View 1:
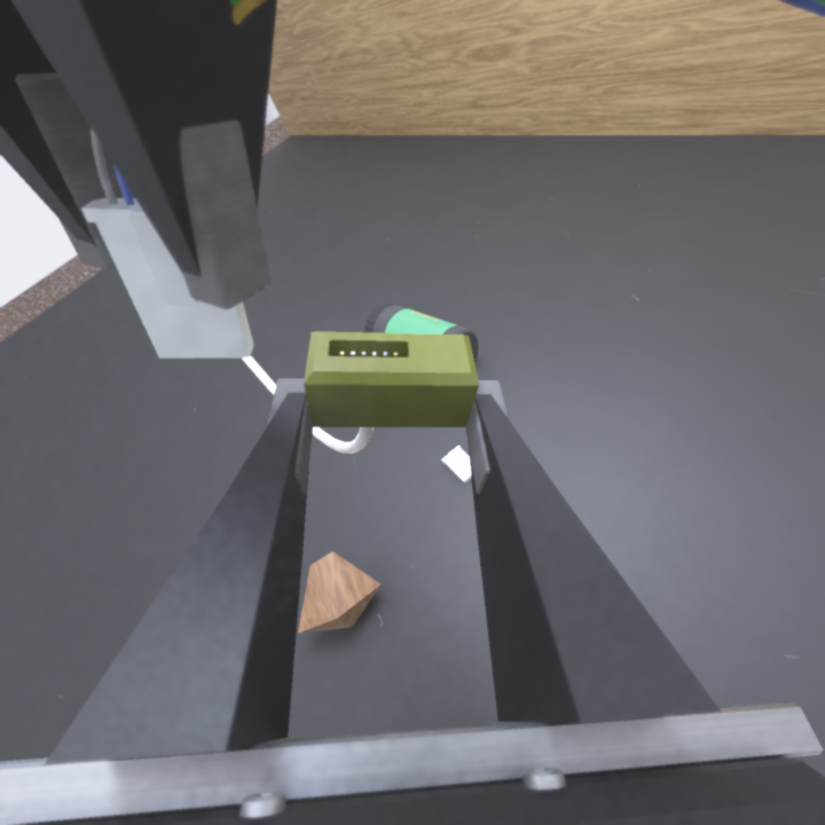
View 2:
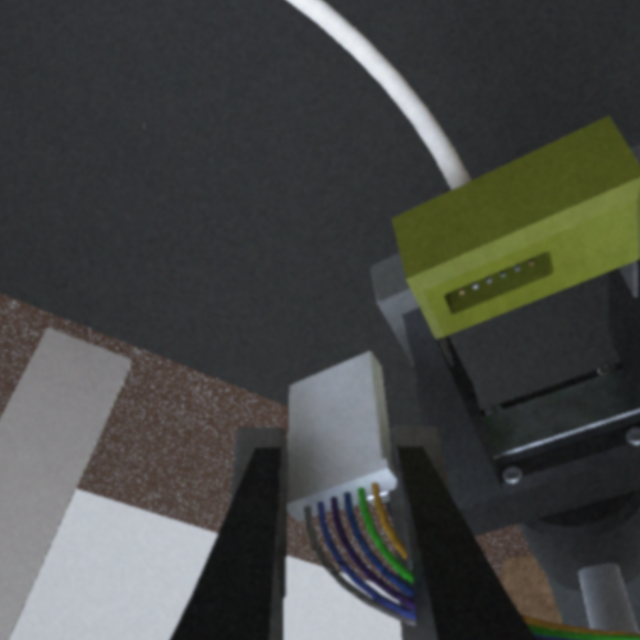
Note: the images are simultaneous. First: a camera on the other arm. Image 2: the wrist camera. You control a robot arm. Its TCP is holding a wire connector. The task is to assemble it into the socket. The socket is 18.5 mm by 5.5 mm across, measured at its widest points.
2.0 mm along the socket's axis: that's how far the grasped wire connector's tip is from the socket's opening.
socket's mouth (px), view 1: (369, 348)
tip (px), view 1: (208, 351)
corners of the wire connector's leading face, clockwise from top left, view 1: (167, 345), (254, 345), (249, 358), (158, 359)
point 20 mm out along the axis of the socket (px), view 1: (368, 271)
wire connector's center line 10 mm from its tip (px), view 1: (193, 309)
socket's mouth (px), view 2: (498, 284)
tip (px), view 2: (334, 376)
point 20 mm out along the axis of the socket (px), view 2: (529, 373)
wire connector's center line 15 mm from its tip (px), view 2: (337, 433)
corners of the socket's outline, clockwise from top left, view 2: (443, 294), (549, 250), (554, 273), (451, 315)
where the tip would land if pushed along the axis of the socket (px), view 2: (333, 368)
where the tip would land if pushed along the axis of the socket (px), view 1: (211, 358)

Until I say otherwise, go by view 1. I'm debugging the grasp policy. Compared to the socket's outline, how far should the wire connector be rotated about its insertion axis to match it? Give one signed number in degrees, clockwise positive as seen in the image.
2°

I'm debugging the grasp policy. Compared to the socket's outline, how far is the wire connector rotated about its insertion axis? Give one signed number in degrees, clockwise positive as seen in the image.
-2°

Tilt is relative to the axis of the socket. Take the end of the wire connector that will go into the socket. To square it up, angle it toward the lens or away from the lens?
Away from the lens

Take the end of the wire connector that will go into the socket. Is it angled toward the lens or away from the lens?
Toward the lens

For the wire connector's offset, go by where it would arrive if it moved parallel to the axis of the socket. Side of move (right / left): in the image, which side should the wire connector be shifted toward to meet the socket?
Right

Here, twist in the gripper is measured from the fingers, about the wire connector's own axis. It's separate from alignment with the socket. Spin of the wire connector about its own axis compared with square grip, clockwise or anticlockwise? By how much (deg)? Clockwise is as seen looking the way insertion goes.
30° anticlockwise

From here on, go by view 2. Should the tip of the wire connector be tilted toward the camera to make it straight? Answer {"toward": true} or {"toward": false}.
{"toward": true}

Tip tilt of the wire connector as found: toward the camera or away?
As found, the tip is tilted 8° away from the camera.
